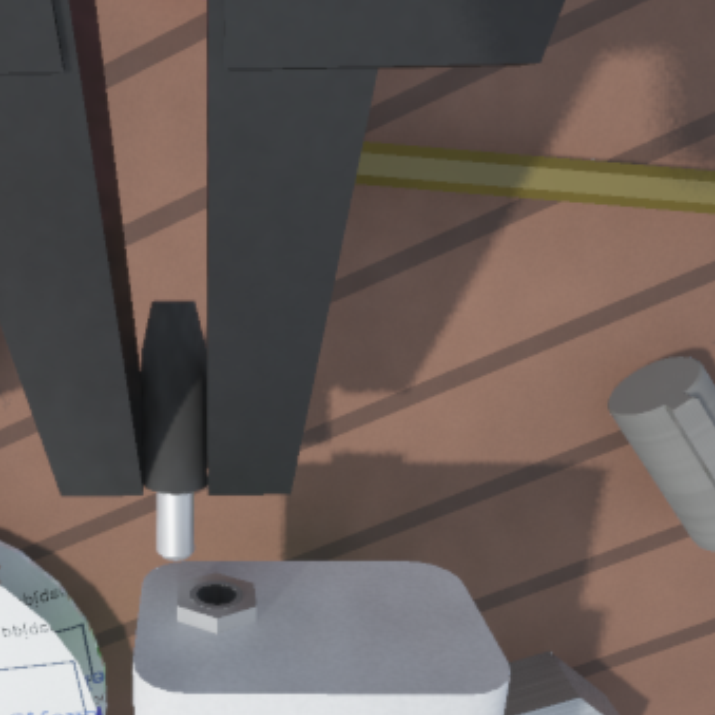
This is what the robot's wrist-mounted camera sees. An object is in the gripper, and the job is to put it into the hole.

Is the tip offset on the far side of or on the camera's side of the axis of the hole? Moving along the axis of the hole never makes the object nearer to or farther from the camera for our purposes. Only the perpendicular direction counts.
Far side

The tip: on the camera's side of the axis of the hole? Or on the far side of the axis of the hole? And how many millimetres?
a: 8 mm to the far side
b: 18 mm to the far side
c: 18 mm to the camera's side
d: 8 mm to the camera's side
a

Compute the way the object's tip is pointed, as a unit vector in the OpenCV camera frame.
[0.01, 0.97, 0.23]

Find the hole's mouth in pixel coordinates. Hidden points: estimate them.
(216, 594)

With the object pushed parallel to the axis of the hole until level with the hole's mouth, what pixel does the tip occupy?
(176, 566)

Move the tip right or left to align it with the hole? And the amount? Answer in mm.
Right, 6 mm

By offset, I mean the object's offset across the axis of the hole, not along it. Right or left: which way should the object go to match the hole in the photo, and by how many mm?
Right, 6 mm

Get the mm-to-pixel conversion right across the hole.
7.1

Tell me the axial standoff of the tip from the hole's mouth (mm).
2 mm

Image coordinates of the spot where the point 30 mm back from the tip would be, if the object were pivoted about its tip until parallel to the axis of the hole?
(173, 360)

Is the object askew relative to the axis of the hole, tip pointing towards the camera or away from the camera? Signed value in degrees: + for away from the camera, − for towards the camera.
-8

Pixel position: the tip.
(176, 556)
